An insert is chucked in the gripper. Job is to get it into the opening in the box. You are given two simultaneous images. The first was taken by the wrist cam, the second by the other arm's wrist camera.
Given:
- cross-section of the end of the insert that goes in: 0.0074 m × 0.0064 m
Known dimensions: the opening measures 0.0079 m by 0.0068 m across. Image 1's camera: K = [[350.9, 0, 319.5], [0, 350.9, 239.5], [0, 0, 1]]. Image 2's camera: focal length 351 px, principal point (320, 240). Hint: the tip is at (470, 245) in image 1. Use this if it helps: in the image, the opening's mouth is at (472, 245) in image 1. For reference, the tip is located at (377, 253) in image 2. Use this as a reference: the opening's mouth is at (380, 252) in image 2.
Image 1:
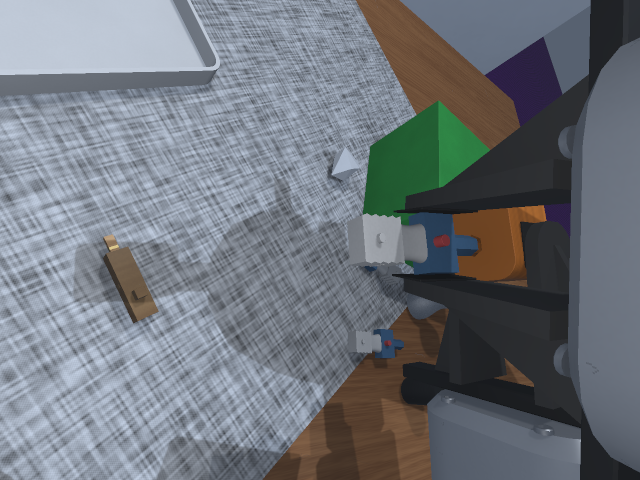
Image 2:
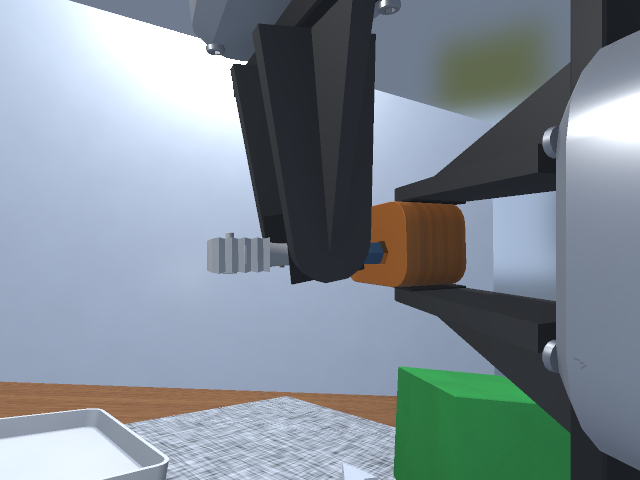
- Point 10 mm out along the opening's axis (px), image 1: (453, 244)
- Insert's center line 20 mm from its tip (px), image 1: (429, 243)
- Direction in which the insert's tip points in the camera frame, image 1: [0.87, 0.04, 0.48]
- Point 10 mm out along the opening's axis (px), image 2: (351, 253)
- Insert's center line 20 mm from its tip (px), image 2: (316, 253)
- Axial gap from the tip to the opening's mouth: 1.2 mm
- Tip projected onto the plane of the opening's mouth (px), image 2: (380, 252)
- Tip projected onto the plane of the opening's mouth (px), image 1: (472, 245)

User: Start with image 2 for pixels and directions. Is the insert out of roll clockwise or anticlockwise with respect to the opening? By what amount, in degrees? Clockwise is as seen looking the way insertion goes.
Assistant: 0°

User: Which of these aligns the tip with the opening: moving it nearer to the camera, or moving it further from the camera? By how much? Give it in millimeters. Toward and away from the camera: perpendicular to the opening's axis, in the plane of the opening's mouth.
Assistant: 0.0 mm

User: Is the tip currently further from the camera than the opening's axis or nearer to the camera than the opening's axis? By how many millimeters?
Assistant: 0.0 mm

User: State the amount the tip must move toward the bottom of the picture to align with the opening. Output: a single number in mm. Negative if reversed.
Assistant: 0.0
